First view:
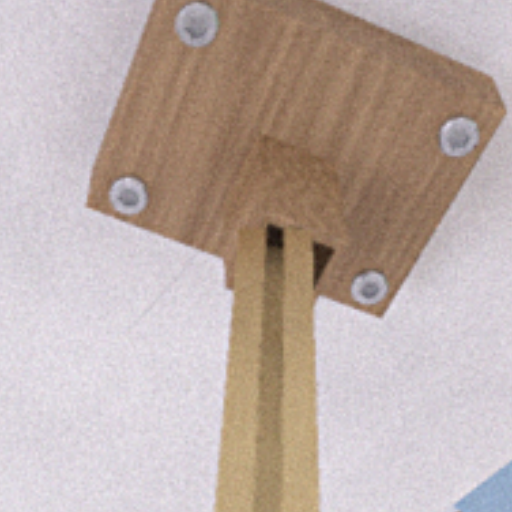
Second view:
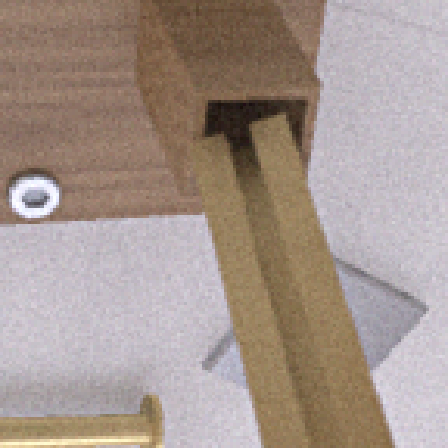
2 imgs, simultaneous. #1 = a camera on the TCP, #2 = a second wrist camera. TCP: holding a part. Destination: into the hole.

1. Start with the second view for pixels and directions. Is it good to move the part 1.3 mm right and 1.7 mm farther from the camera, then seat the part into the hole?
No. That move goes the wrong way. Swing the part's back end 6.1° right and 2.6° closer to the camera, pivoting on its leading end. Twist it 22.9° clockwise, as seen from its back end. Shift the part 1.3 mm right and 1.7 mm closer to the camera. Then slide it straight in.
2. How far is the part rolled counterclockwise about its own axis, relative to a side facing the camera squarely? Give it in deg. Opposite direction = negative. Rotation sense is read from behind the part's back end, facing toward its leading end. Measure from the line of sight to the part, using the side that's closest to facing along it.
3.0
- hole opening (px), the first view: [286, 267]
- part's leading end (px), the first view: [273, 263]
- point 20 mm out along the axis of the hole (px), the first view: [293, 347]
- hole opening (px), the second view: [252, 142]
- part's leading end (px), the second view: [249, 165]
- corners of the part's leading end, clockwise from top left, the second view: [187, 144], [284, 113], [307, 185], [216, 214]
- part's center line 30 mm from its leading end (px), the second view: [311, 377]
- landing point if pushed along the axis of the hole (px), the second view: [247, 160]
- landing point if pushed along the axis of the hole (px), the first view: [273, 260]
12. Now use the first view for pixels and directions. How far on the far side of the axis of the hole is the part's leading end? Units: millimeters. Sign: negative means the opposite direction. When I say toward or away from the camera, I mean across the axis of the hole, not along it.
-1.3
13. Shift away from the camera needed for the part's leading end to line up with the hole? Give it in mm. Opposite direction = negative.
1.3
